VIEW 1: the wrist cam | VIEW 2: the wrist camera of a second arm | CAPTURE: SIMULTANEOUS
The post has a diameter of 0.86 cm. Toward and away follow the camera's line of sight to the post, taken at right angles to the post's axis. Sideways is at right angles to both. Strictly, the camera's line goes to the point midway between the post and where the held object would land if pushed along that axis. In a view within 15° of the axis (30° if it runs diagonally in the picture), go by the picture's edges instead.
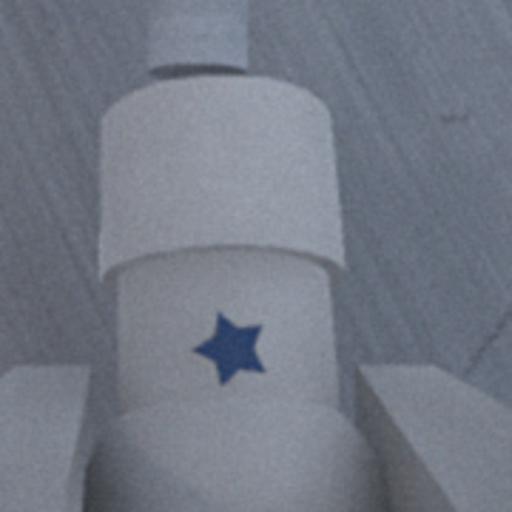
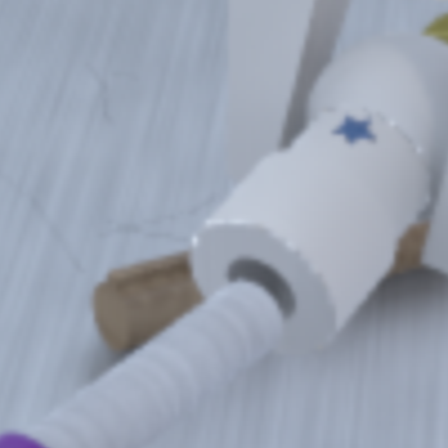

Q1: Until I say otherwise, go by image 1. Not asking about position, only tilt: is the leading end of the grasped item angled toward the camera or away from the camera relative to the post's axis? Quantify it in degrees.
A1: 15 deg away

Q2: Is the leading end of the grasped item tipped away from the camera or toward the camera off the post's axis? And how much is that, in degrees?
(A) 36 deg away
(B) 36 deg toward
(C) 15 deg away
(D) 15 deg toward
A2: C

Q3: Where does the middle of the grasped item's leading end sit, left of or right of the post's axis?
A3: right

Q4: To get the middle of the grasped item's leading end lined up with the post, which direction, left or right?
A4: left

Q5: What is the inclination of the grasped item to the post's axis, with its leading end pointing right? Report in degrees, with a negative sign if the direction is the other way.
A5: -2

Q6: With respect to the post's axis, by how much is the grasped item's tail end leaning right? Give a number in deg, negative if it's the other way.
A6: 2

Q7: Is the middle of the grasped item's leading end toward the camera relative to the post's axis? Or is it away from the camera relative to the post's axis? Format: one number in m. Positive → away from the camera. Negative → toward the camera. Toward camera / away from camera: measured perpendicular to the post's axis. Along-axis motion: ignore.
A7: -0.0008

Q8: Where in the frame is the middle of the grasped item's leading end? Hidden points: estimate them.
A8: [214, 122]

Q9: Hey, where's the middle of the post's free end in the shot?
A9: [197, 73]

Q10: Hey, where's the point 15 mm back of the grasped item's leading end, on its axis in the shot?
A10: [223, 299]

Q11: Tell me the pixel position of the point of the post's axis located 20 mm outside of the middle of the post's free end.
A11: [198, 313]

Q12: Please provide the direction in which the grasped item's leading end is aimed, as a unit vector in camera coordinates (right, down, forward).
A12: [-0.01, -0.87, 0.49]

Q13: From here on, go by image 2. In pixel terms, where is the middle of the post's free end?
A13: [250, 316]

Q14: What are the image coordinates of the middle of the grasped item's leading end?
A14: [261, 289]

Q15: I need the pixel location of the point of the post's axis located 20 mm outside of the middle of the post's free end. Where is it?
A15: [341, 247]

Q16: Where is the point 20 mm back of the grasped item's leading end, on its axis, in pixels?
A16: [350, 185]

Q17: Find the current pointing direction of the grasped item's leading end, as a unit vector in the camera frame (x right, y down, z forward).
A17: [-0.52, 0.63, -0.58]

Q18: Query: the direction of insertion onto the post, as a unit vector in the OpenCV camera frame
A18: [-0.52, 0.42, -0.74]

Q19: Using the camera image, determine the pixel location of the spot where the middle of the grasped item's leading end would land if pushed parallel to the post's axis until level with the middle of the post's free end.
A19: [240, 305]

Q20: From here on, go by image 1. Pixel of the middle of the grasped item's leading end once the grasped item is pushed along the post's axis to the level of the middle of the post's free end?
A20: [214, 71]

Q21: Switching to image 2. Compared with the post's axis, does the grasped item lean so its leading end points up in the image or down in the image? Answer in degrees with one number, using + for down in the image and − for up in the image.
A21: 10

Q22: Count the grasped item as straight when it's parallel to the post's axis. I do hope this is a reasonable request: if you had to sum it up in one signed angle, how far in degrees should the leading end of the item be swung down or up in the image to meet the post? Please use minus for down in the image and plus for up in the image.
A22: +10°
